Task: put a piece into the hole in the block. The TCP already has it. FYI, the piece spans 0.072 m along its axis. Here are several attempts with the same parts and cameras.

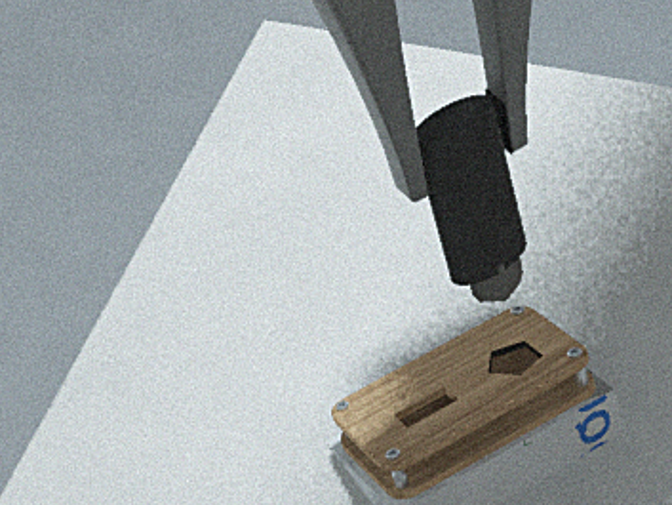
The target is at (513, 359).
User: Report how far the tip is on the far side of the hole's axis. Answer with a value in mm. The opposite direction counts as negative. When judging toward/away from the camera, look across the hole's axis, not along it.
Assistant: +2.6
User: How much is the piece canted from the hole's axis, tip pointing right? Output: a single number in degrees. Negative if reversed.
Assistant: 0
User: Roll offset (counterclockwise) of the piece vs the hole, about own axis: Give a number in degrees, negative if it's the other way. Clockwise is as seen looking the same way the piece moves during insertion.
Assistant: +12
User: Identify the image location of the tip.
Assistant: (496, 290)

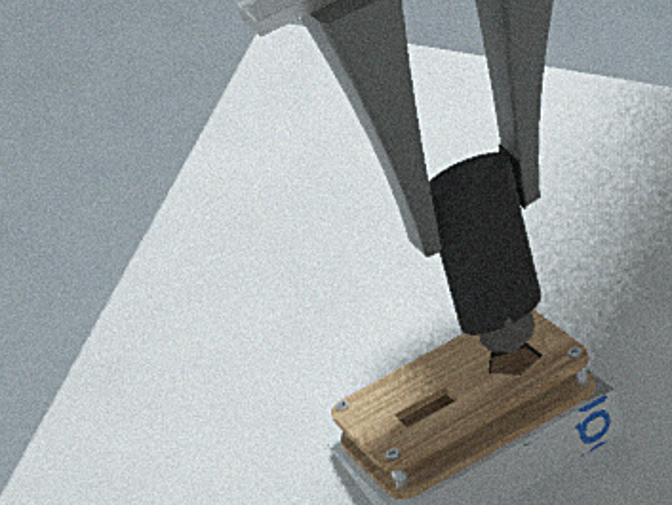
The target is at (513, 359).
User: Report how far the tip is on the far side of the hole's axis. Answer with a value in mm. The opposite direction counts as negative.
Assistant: 0.0
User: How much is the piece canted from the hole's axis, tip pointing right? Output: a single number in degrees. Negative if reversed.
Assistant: 0
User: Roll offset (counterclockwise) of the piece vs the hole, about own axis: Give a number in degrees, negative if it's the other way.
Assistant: 0
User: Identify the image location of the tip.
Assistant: (508, 340)

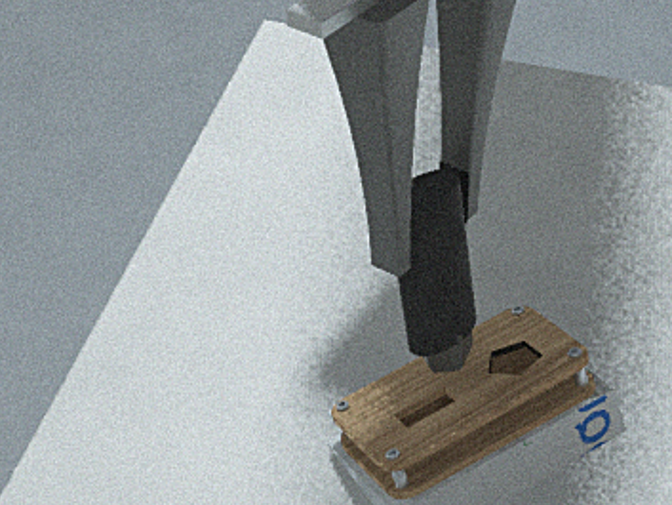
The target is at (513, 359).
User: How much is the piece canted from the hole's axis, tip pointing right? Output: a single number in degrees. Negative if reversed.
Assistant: -7
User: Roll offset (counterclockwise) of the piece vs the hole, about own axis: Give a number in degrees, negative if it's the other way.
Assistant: +25
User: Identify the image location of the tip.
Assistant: (446, 361)

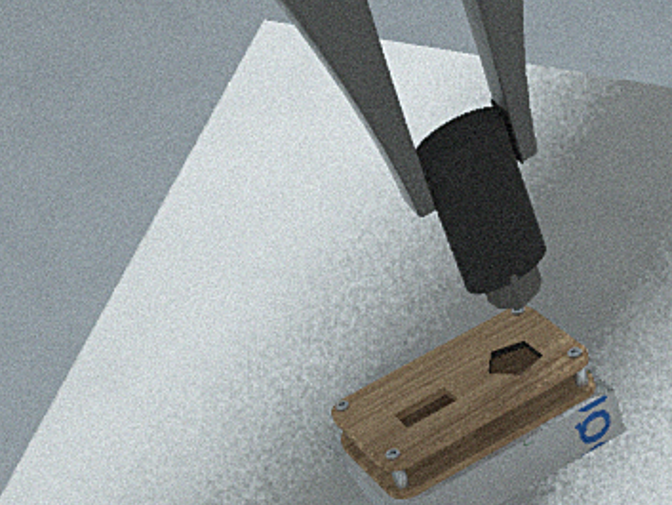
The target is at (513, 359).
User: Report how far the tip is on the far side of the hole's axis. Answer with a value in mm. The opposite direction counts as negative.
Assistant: +1.4
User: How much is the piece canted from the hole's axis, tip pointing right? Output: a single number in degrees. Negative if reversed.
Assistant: +5
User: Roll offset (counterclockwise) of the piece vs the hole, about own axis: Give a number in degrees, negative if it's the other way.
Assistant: +1
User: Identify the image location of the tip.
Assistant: (516, 296)

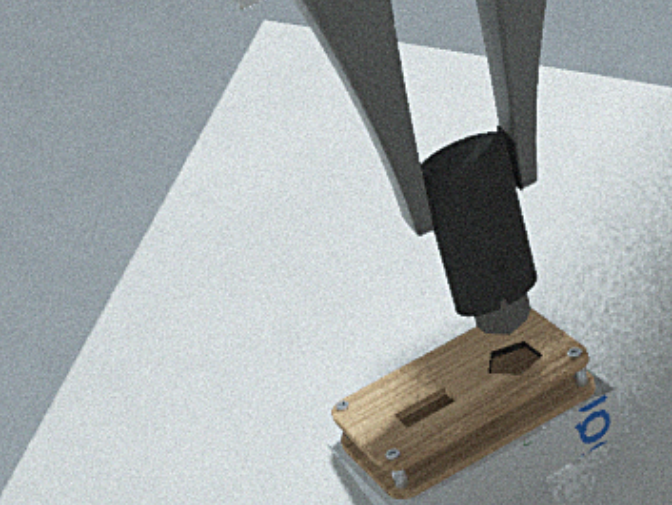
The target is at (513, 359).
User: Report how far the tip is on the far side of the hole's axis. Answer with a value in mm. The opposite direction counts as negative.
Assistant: 0.0
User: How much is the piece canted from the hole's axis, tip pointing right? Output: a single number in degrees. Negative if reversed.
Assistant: 0
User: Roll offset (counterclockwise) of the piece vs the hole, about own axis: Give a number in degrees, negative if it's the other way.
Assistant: 0
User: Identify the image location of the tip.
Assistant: (504, 322)
